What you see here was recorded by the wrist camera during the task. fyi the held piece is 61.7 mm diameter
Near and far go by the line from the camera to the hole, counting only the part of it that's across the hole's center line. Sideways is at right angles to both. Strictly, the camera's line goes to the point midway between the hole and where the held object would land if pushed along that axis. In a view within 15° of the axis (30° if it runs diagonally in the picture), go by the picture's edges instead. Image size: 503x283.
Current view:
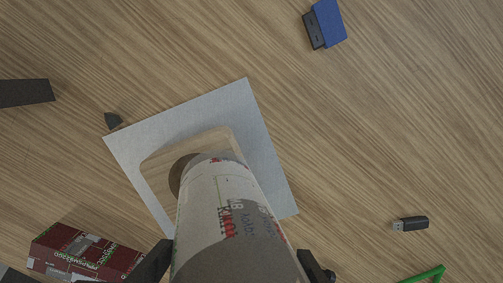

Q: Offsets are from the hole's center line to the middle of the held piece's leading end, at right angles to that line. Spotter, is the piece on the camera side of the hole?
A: Yes
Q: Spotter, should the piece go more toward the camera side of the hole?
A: No
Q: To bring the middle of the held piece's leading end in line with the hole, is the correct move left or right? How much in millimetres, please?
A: Left, 12.9 mm
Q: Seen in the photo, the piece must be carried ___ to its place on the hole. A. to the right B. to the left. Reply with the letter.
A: B
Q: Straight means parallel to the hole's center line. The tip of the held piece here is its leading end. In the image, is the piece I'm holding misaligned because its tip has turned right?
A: No
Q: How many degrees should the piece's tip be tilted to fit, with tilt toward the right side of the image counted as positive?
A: 14°
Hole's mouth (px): [200, 182]
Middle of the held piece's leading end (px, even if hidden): [216, 180]
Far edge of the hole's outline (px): [191, 208]
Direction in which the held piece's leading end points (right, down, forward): [-0.25, -0.34, 0.91]
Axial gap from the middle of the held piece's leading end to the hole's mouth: 14.7 mm
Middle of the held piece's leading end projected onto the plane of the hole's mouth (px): [219, 172]
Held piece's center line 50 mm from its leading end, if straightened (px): [205, 217]
